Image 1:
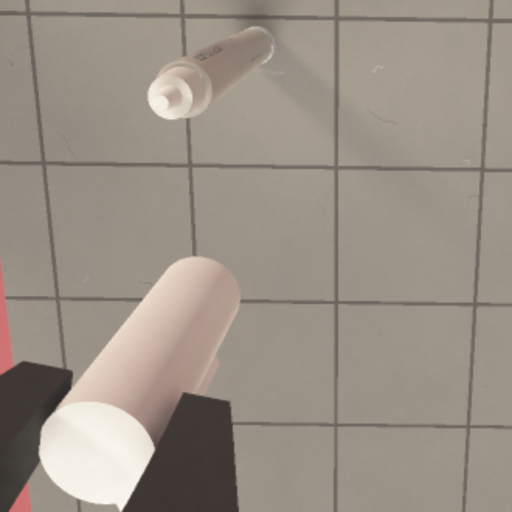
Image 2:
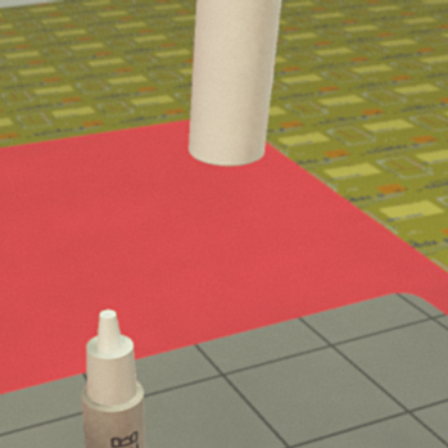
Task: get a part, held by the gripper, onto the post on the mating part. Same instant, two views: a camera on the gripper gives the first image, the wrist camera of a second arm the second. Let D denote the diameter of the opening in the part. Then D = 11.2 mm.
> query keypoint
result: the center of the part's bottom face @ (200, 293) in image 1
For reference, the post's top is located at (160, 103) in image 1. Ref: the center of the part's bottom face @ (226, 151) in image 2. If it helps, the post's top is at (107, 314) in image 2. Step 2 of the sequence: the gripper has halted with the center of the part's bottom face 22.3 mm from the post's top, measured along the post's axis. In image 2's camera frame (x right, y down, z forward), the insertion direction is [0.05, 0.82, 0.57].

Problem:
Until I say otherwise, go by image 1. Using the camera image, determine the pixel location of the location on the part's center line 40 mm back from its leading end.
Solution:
(112, 429)
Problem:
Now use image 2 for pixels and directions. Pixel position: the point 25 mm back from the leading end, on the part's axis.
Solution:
(237, 13)
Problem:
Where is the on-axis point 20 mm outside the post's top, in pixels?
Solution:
(102, 214)
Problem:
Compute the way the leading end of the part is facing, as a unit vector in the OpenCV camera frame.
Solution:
[0.01, 0.80, 0.60]
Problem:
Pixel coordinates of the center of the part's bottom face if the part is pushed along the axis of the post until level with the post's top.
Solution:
(223, 257)
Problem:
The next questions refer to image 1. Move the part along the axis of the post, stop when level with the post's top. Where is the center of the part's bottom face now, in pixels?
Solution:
(224, 249)
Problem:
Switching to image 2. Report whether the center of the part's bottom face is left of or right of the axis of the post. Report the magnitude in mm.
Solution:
Right, 22.6 mm
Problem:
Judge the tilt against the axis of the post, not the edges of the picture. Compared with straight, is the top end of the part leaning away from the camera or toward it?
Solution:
Toward
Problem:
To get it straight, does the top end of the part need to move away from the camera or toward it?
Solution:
Away
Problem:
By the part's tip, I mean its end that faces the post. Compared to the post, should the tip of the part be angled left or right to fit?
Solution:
Right.
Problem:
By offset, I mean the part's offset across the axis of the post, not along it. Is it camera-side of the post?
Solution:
No.
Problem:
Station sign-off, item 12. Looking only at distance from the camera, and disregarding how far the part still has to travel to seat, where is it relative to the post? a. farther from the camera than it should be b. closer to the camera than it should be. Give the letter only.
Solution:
a
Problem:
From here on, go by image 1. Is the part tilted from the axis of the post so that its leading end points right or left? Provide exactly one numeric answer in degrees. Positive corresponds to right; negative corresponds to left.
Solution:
3
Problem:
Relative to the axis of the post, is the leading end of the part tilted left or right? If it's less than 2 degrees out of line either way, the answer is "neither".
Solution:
Right
